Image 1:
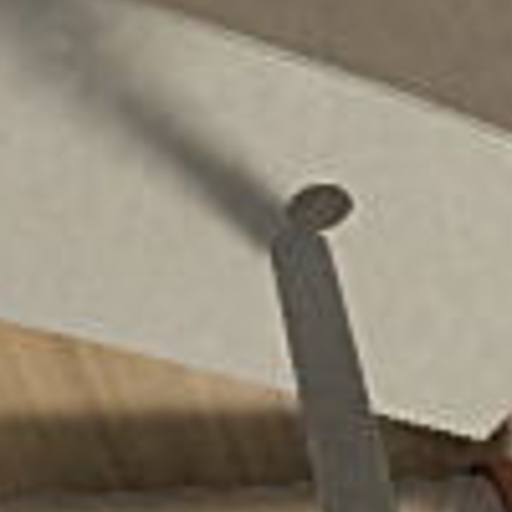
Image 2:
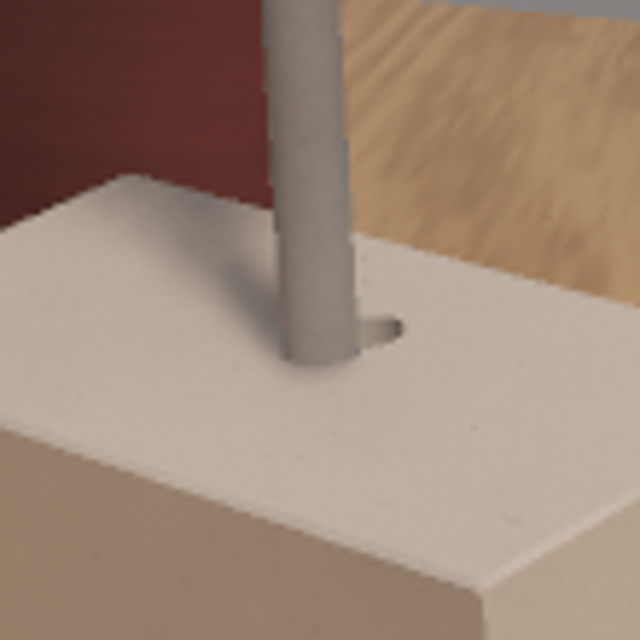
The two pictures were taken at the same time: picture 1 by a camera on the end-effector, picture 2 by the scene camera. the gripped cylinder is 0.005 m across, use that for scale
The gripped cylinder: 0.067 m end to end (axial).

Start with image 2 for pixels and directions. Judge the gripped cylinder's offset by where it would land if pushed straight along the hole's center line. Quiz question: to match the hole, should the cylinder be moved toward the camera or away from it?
Away from it

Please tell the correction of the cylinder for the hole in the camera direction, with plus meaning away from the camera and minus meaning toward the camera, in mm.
+3.7 mm

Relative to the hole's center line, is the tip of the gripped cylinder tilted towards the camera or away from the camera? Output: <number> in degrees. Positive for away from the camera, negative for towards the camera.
-6

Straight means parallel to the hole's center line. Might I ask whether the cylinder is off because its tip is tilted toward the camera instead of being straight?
Yes

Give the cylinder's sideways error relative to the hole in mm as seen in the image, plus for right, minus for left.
-3.1 mm

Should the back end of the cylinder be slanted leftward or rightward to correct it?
It should be slanted leftward.

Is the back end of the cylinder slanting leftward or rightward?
It slants rightward.
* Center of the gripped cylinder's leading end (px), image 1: (300, 253)
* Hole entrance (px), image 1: (320, 207)
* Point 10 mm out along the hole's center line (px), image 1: (336, 301)
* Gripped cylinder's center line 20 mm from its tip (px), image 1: (341, 430)
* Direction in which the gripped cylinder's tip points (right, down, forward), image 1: [-0.04, -0.68, 0.73]
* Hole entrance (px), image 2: (366, 332)
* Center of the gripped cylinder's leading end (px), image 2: (320, 354)
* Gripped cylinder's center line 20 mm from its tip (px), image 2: (303, 53)
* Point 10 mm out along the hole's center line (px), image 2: (347, 192)
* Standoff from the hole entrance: 0.5 mm
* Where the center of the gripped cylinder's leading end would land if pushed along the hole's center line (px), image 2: (321, 361)
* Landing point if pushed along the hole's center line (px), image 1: (299, 249)
